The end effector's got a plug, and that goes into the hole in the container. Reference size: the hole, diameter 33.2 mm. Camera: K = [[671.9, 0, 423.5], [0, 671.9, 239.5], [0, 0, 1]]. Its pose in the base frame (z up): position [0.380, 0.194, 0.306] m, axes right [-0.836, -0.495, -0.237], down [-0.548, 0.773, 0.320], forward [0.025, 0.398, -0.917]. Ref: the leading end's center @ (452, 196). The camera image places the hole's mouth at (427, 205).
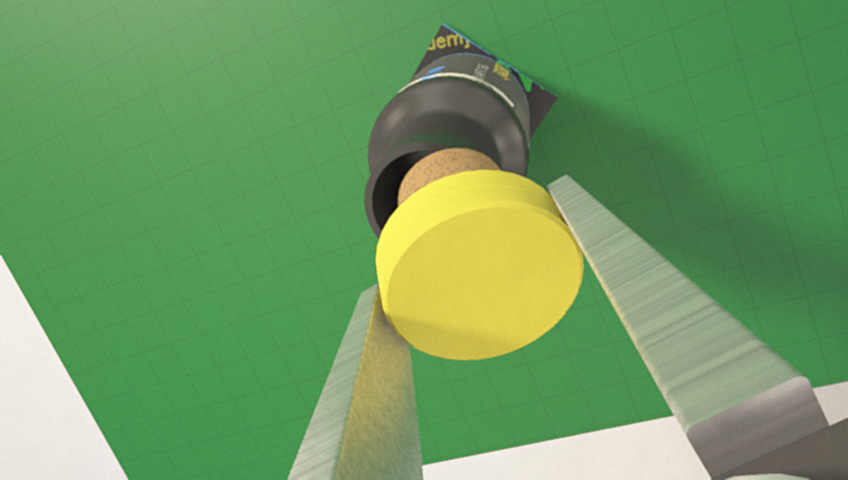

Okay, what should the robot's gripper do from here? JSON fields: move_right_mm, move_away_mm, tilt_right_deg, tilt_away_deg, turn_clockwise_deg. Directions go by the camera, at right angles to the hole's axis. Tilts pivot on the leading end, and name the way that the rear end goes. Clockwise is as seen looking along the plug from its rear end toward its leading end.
{"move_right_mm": -5.6, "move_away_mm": 10.1, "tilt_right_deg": -21, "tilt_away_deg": -8, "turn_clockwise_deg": 0}

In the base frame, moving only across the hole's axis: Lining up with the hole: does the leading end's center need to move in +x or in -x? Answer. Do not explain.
+x

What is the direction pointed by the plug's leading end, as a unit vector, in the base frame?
[0.47, -0.06, -0.88]

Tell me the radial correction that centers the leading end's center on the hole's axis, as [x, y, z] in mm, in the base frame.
[3.7, 10.9, 0.4]

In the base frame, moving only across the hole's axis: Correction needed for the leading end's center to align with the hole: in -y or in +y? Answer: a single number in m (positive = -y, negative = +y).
-0.0109
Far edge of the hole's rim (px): (408, 253)
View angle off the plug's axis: 34°
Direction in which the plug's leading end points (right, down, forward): [-0.15, -0.58, 0.80]
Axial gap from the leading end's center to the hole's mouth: 0.0131 m
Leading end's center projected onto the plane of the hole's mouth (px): (457, 181)
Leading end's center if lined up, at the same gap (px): (420, 221)
